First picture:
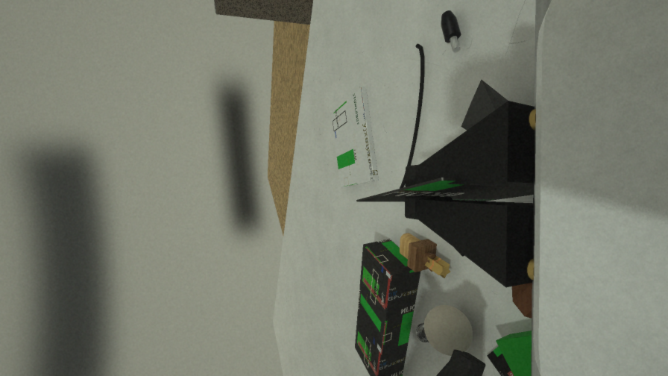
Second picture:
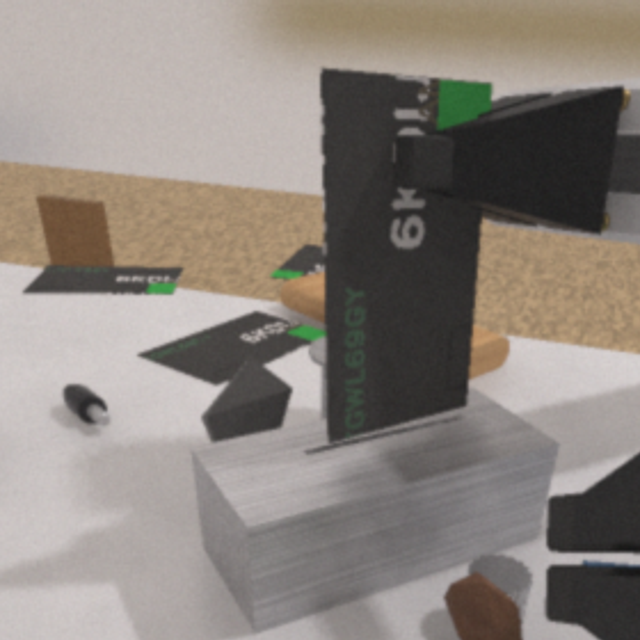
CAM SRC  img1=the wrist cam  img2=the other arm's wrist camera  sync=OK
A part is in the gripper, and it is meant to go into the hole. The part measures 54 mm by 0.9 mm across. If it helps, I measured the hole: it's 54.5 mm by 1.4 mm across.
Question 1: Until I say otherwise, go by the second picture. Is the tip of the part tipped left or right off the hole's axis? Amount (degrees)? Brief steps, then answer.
Tip at (402, 423)
50 mm back along its center line: (408, 240)
If it were straight, that would be at (415, 245)
The difference has a component of 7.7 px left
At about 3.87 px/mm, that's 7.7 / 3.87 = 2.0 mm
Its tail end leans asin(2.0 / 50) = 2° that way, so its tip points right
Answer: right, 2°

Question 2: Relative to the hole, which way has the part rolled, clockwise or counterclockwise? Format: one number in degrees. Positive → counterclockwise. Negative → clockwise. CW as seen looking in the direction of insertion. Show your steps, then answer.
Across its tip, its midline runs from (332, 442) to (462, 407)
Matched to the hole, that would run from (324, 438) to (471, 410)
So it's rolled about 9° counterclockwise
Answer: +9

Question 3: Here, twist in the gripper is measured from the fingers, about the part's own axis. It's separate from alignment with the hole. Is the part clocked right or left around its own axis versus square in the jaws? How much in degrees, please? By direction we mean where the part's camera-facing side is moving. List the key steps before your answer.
Across its tip, its midline runs from (332, 442) to (462, 407)
Square in the fingers, that would run from (324, 438) to (471, 410)
So it's rolled about 9° right
Answer: right, 9°

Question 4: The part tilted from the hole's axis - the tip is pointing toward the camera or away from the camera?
toward
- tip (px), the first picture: (527, 194)
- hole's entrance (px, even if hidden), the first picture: (526, 188)
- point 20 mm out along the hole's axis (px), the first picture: (500, 193)
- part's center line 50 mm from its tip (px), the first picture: (456, 193)
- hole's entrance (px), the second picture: (388, 433)
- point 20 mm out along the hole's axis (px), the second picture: (392, 370)
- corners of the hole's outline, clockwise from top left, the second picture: (308, 450), (458, 416), (461, 417), (310, 453)
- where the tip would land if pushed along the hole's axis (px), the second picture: (401, 435)
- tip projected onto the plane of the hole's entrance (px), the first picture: (532, 193)

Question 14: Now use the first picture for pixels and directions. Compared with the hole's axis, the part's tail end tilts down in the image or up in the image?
up
